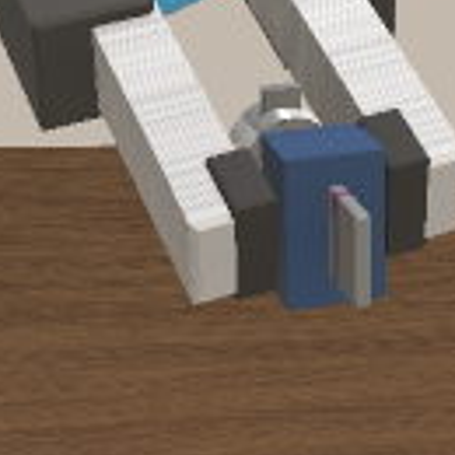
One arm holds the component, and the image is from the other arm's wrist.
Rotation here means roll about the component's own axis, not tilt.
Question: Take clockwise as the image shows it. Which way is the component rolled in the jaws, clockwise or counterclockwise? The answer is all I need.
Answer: Clockwise

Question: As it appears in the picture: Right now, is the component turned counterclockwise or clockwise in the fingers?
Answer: Clockwise

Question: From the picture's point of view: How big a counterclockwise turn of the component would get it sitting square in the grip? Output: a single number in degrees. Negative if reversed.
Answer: 7
